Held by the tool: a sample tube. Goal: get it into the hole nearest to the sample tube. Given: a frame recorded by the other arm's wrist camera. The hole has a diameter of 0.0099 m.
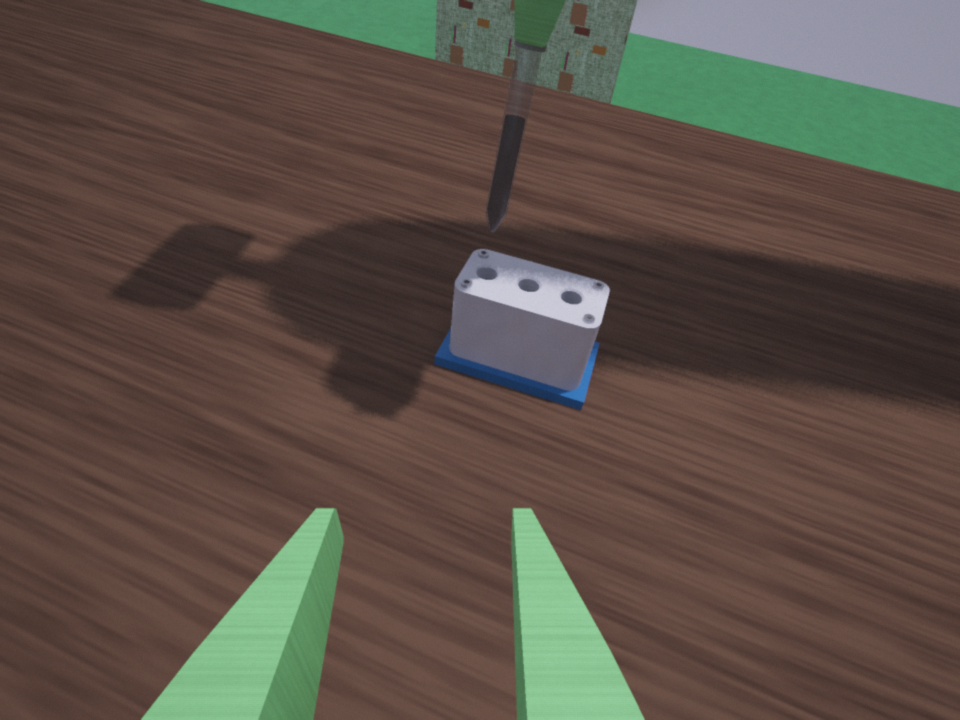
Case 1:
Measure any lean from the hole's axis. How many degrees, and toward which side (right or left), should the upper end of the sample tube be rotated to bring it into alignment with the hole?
3.9° to the left
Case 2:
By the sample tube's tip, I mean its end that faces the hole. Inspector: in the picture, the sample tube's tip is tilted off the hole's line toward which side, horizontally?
Left
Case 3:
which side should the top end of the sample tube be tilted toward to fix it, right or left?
left
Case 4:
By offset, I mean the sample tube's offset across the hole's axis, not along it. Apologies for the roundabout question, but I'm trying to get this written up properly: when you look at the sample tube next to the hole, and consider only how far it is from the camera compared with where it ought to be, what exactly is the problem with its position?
It's too close to the camera
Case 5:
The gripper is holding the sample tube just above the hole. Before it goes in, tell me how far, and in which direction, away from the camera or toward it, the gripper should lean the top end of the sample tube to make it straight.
10.0 degrees, toward the camera
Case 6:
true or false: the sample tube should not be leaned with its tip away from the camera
false
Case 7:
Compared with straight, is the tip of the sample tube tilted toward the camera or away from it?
The tip is tilted 10.0° toward the camera.
